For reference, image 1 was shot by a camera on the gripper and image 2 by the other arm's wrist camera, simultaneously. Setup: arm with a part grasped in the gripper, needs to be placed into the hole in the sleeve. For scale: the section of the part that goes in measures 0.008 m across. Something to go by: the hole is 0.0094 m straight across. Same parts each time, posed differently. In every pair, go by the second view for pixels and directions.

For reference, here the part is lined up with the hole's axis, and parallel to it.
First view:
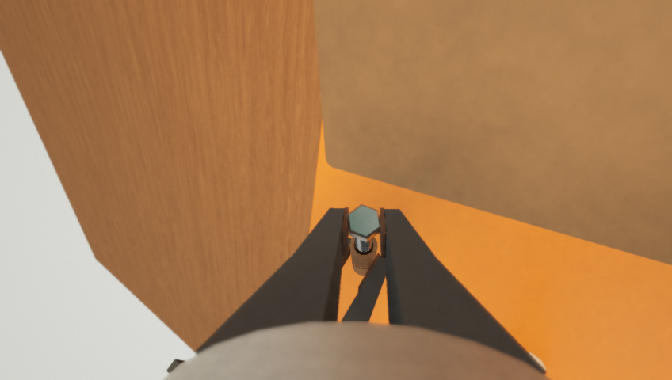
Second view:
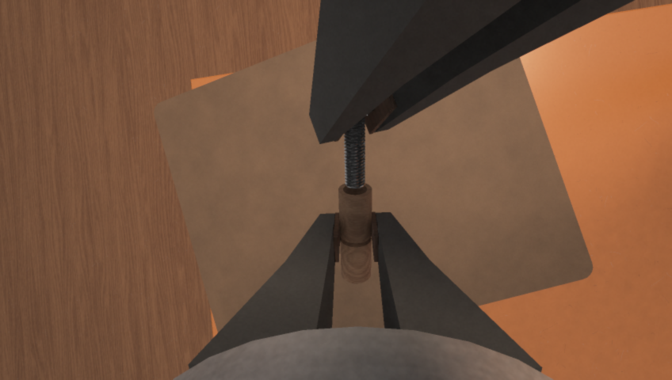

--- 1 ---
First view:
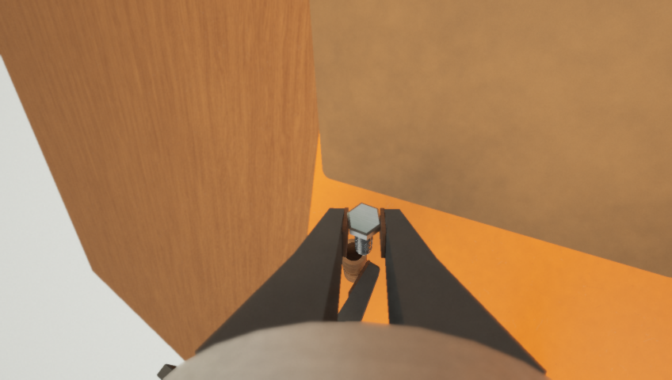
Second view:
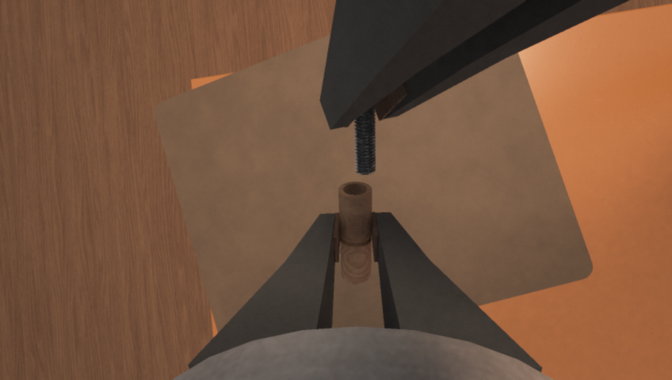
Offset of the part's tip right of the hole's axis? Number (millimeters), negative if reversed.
4.1
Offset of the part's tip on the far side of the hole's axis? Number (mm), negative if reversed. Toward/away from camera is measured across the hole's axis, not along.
2.5
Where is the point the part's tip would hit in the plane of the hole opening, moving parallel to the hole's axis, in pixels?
[365, 186]
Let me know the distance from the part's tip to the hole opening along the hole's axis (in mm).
6.4 mm

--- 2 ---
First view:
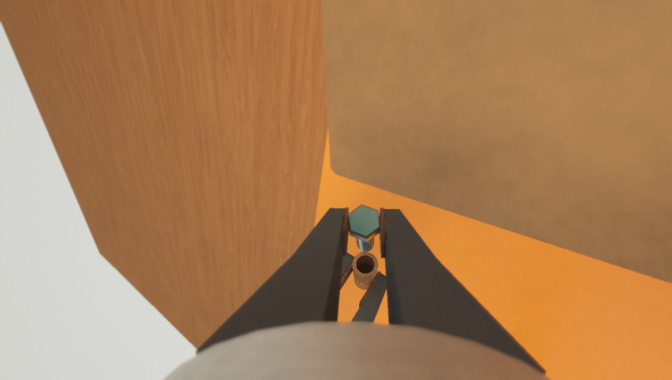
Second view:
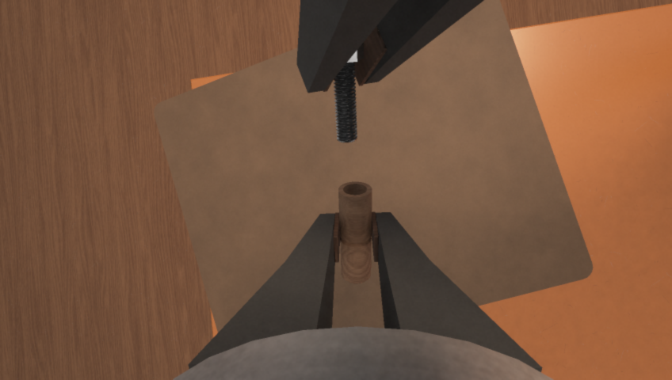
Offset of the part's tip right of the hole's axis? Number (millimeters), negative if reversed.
-2.7
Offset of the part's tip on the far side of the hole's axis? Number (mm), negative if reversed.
4.7
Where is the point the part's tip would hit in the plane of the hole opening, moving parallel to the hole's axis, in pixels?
[348, 183]
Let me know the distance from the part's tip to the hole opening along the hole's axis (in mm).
18.8 mm

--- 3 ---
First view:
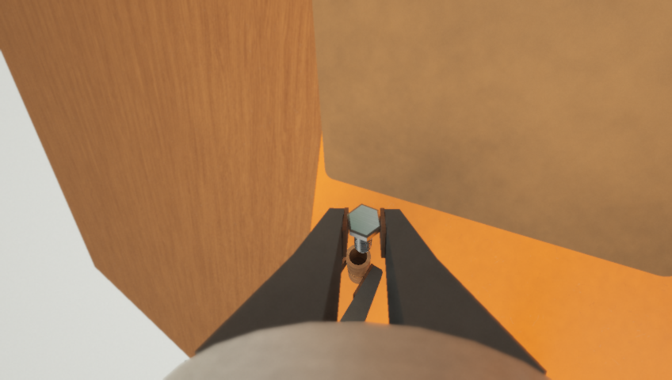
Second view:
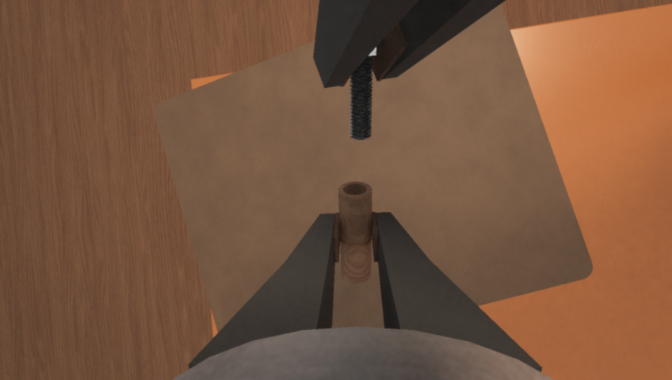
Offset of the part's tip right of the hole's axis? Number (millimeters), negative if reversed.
2.2
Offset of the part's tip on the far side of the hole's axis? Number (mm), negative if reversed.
1.1
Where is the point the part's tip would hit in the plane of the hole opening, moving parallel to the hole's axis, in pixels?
[360, 187]
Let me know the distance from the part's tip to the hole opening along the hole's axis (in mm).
21.0 mm
